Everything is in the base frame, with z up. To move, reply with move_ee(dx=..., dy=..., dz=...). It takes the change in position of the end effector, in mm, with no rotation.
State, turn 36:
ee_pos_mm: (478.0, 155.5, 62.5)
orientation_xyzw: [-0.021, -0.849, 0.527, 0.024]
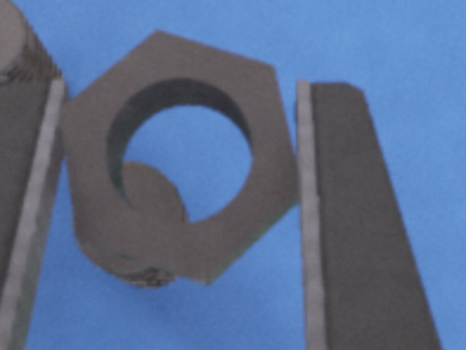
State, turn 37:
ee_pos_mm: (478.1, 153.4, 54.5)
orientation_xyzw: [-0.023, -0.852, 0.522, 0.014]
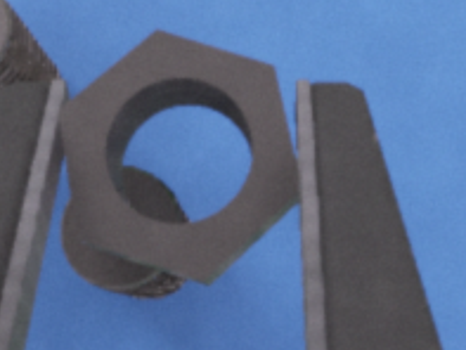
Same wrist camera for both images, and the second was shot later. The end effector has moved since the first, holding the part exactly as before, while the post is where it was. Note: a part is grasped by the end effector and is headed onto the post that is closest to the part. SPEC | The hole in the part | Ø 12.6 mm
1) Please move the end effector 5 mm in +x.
move_ee(dx=5.0, dy=0.0, dz=0.0)
